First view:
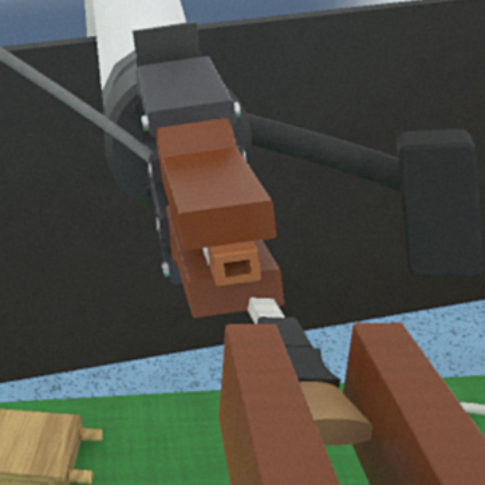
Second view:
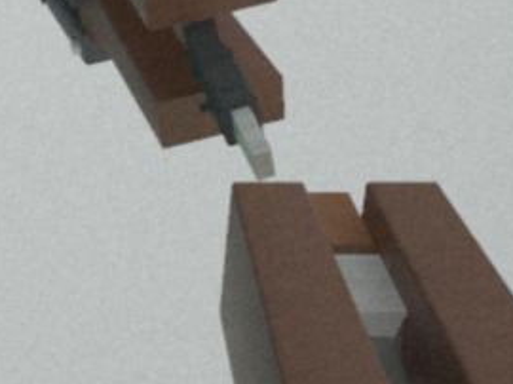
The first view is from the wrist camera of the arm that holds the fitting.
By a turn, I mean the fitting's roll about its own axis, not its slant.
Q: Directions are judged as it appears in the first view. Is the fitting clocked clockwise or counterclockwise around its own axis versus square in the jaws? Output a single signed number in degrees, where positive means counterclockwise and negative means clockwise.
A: -7

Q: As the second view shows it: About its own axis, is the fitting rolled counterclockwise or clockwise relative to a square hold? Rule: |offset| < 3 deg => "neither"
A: counterclockwise

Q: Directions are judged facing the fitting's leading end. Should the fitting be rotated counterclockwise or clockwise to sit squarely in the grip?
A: clockwise

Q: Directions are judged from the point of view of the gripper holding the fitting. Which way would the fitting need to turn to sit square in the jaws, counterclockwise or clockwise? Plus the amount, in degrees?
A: counterclockwise, 7 deg

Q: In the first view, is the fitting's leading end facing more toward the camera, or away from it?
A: away
